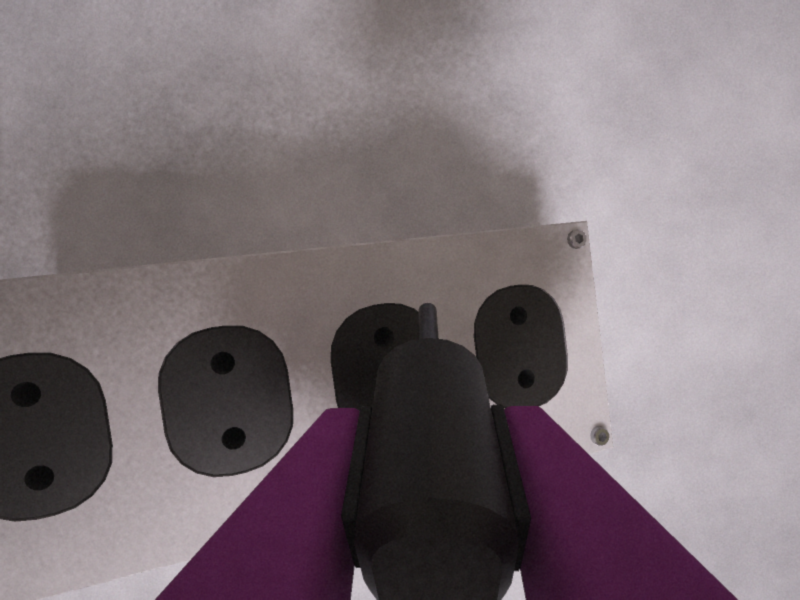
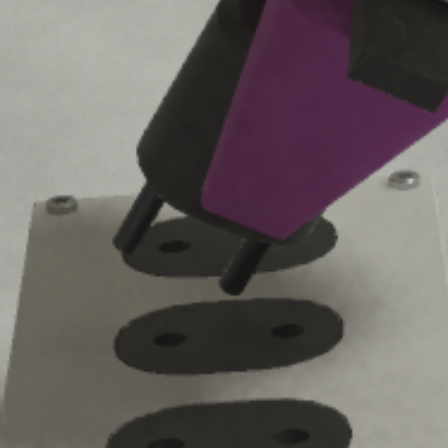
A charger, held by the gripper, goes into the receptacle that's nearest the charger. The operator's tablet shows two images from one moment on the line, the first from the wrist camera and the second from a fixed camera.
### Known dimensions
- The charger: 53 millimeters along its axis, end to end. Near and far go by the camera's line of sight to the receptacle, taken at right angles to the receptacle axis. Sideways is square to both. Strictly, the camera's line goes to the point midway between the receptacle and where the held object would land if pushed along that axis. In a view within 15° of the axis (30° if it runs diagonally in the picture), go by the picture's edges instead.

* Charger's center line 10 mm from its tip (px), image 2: (201, 225)
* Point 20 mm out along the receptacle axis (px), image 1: (406, 388)
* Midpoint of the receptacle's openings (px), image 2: (229, 335)
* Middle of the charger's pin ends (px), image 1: (428, 340)
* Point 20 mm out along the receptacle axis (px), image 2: (219, 221)
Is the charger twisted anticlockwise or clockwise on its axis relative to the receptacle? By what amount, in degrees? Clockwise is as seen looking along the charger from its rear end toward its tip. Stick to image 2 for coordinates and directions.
Clockwise, 1.0°
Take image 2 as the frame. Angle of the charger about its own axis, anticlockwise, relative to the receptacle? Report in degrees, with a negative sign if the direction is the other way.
-1.0
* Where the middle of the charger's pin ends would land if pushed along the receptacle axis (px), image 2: (181, 315)
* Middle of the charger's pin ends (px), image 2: (176, 267)
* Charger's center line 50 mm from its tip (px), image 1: (435, 559)
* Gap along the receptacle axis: 8.6 mm
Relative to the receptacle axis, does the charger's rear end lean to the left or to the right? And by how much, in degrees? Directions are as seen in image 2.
Right, 28.0°
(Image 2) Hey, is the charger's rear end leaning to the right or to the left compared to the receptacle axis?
Right
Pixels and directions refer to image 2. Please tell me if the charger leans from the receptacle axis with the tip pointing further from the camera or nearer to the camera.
Further
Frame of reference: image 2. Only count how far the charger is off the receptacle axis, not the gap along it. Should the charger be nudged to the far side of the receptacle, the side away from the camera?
No
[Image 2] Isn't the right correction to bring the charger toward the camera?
Yes
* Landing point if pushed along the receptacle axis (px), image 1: (419, 337)
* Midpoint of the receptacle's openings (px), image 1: (388, 371)
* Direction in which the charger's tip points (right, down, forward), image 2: [-0.45, 0.69, 0.57]
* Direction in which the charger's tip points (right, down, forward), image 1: [0.05, -0.52, 0.85]
